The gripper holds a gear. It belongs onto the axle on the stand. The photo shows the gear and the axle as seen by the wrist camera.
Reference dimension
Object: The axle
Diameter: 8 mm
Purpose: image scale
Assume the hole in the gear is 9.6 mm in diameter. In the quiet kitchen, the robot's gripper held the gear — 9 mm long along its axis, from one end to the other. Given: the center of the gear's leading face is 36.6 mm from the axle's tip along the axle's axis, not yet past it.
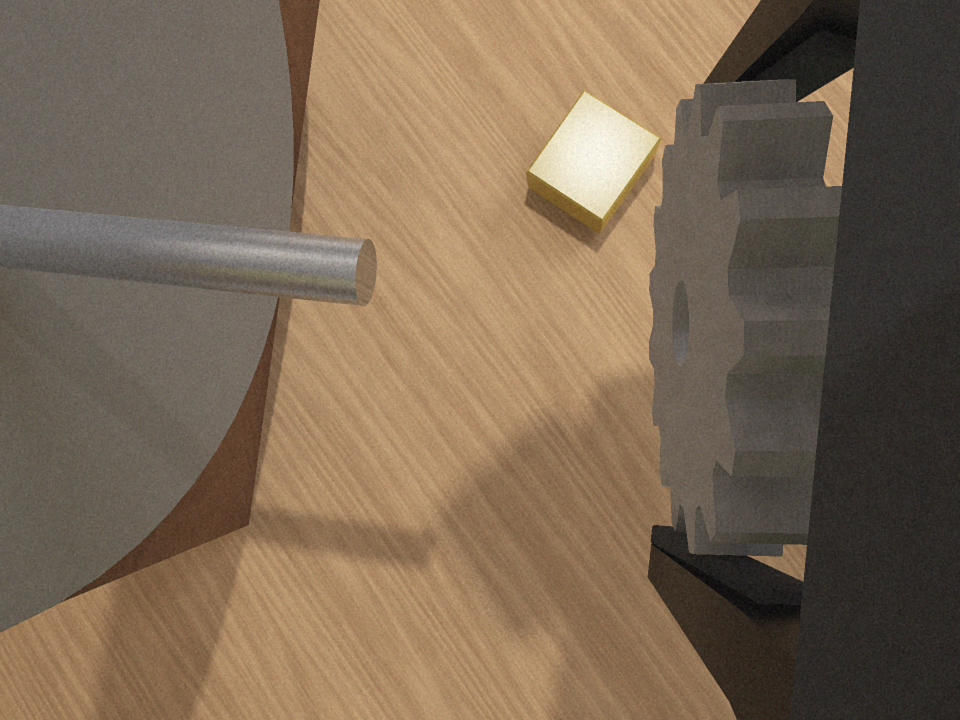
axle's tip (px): [366, 272]
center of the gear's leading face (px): [680, 323]
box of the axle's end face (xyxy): [355, 239, 376, 306]
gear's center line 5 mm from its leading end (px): [726, 323]
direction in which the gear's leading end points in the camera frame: [-0.99, 0.01, 0.12]
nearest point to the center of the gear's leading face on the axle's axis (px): [681, 304]
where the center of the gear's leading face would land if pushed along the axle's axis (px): [363, 290]
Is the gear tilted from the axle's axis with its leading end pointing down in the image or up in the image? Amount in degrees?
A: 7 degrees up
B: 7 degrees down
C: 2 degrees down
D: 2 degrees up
B
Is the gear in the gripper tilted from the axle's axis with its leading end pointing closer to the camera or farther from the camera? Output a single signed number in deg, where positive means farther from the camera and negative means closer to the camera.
-1
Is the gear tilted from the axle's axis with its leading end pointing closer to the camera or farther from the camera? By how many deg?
1 degree closer
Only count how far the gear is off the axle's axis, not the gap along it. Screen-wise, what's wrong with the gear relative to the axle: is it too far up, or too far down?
It's too far down on the screen.
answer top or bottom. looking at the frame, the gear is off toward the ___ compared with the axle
bottom
